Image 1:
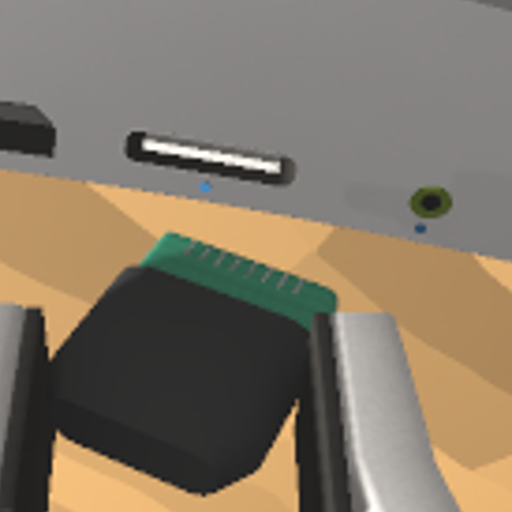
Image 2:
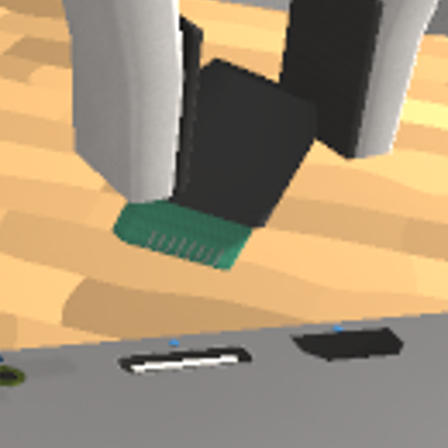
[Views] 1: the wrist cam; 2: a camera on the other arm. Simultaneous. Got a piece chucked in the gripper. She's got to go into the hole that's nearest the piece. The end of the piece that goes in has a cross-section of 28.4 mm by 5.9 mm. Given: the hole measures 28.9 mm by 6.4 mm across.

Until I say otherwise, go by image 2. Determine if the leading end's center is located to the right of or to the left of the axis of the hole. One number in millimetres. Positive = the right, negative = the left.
-6.6

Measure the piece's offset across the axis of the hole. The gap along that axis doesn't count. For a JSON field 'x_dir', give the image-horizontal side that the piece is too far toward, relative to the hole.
left

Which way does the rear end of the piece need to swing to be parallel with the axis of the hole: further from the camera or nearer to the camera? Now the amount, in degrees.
Nearer, 11°

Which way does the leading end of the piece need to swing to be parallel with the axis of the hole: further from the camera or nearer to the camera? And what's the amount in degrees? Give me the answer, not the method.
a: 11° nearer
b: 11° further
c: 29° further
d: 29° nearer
b

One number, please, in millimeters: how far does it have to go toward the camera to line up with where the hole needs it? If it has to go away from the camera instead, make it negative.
-3.7 mm

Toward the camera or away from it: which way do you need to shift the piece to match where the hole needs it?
Away

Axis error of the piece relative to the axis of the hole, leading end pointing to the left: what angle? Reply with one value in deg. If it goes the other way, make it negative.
18

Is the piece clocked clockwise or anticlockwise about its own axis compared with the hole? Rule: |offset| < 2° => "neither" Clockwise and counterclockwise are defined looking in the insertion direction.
Anticlockwise
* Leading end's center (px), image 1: (248, 273)
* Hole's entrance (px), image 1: (210, 159)
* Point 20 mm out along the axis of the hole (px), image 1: (200, 239)
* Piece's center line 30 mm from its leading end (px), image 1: (152, 412)
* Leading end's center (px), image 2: (171, 251)
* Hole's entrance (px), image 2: (186, 359)
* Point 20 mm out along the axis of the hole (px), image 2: (202, 273)
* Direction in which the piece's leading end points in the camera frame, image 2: [-0.42, 0.83, 0.36]
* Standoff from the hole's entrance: 25.5 mm
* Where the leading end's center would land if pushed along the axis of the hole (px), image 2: (151, 363)
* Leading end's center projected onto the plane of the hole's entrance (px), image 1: (255, 166)
